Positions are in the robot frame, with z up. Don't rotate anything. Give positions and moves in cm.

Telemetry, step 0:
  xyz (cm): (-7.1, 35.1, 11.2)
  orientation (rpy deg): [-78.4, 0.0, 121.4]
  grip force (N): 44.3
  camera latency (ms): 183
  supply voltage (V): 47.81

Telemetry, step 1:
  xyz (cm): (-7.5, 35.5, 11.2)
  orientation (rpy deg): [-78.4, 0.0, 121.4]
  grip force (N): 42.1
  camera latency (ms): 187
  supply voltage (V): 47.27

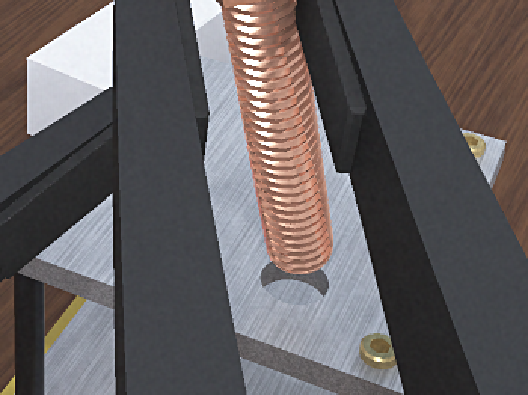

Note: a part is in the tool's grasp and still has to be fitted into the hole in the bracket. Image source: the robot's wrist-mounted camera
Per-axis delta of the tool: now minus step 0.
(-0.4, 0.4, 0.0)
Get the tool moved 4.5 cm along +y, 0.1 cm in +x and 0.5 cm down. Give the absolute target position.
(-7.4, 40.0, 10.7)
